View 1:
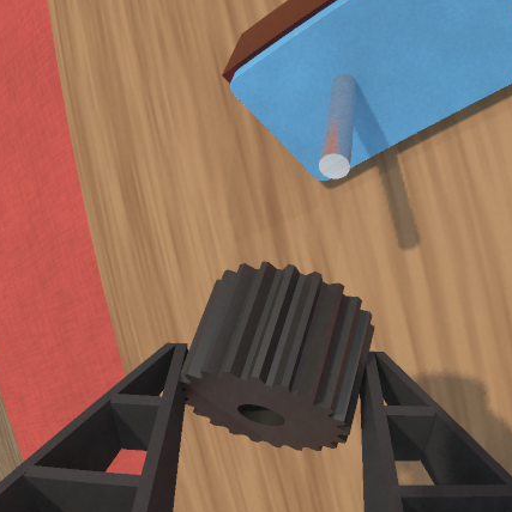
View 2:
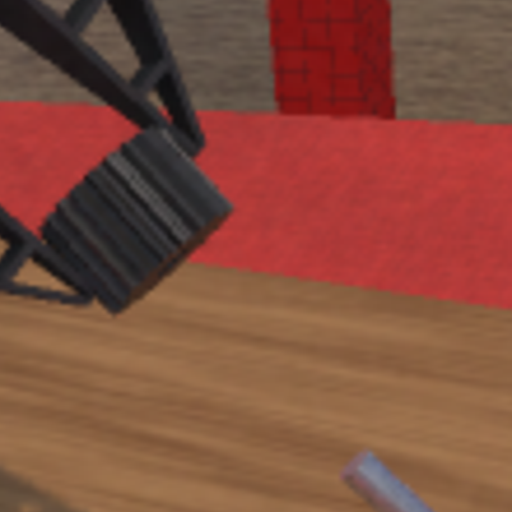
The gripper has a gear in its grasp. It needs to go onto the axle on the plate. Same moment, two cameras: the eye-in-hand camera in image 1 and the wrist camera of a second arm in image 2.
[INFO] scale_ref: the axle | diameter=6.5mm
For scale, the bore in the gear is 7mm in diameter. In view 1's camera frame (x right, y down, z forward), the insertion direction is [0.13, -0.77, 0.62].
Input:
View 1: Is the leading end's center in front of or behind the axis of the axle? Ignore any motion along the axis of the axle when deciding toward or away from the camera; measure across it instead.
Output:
in front
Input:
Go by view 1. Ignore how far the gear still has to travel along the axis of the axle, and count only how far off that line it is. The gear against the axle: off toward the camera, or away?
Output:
toward the camera
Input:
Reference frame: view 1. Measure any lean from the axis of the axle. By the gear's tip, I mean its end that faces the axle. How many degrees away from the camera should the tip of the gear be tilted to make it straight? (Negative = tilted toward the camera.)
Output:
10°
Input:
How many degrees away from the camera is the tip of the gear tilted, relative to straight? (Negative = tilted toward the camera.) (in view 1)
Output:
-10°
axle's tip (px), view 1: (334, 166)
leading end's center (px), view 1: (292, 313)
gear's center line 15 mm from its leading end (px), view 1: (265, 399)
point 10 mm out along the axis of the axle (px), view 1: (330, 196)
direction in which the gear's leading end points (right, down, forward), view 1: [0.26, -0.84, 0.47]
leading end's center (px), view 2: (173, 261)
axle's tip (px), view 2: (353, 464)
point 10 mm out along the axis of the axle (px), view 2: (309, 422)
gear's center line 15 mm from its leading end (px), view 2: (109, 191)
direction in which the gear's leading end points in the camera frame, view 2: [0.66, 0.75, -0.07]
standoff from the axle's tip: 43.9 mm
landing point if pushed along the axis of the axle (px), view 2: (374, 448)
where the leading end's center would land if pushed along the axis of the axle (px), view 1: (319, 150)
